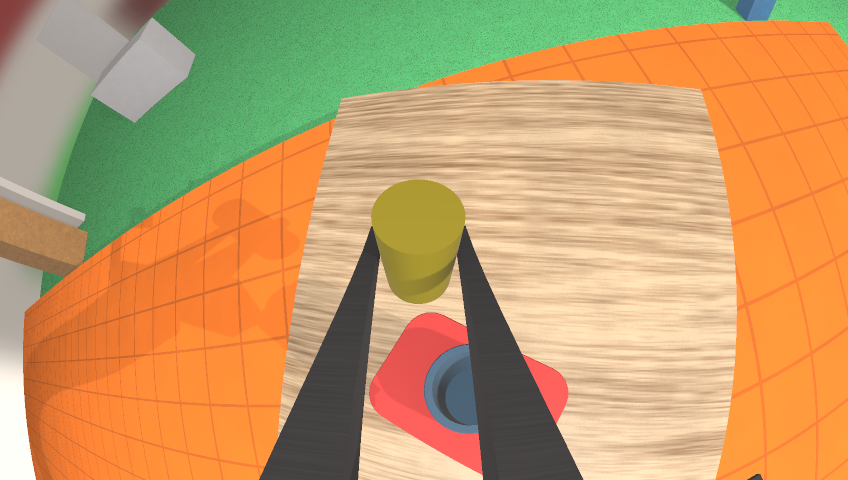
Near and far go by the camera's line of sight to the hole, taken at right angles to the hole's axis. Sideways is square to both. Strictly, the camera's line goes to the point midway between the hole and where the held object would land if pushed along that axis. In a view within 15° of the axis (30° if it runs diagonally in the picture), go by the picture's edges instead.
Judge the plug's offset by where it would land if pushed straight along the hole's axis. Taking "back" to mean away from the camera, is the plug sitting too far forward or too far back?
too far back
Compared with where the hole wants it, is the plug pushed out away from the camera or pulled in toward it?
Pushed out
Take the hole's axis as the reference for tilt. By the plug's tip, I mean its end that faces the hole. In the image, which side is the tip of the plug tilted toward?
Left
